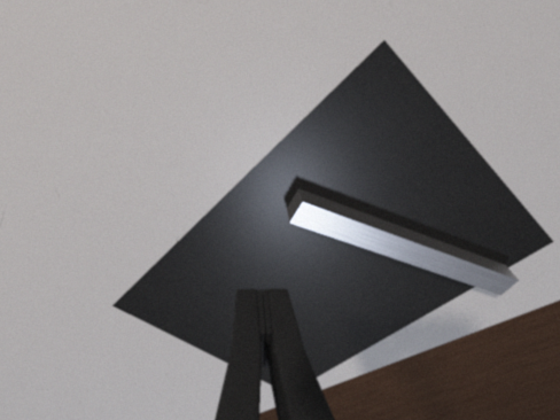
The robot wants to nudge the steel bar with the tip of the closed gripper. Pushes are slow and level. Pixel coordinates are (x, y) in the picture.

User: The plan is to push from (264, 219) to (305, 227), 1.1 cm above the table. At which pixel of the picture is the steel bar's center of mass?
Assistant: (407, 245)

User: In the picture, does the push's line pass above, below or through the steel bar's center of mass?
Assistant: Through it

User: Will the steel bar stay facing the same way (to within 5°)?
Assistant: Yes.
